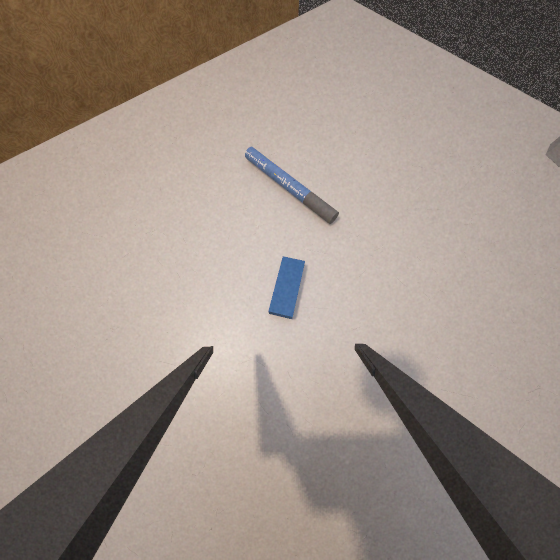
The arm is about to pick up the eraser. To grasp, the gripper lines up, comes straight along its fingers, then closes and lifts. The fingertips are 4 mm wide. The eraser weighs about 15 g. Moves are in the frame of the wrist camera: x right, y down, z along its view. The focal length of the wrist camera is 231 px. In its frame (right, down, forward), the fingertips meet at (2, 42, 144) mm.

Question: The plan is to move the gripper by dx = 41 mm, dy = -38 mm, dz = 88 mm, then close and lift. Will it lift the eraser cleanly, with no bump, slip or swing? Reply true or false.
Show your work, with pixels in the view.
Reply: Open fingertips: (279, 285) and (366, 283)
Their height above the table: 9 mm
Way in: a finger hits the eraser at (278, 288).
Answer: false

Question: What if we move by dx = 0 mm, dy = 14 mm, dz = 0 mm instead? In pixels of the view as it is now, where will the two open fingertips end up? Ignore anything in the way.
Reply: (213, 371) and (354, 369)

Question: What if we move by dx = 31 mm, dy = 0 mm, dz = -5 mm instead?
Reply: (262, 351) and (408, 348)
